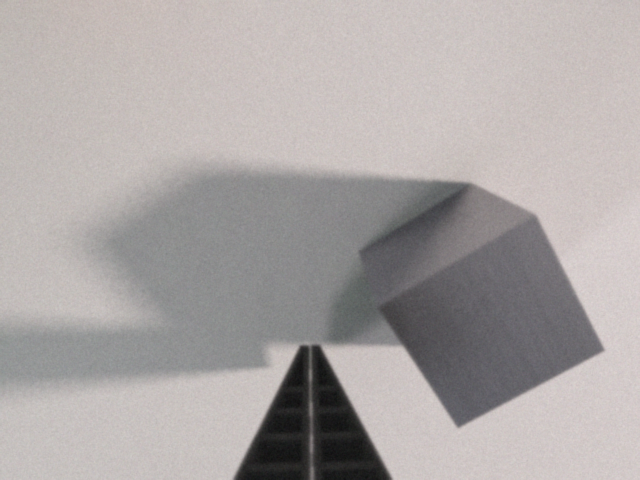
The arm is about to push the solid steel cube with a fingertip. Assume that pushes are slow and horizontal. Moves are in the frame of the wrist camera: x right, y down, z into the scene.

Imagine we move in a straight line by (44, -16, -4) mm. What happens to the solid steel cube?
It slides, and turns counterclockwise by about 40° (seen from above).
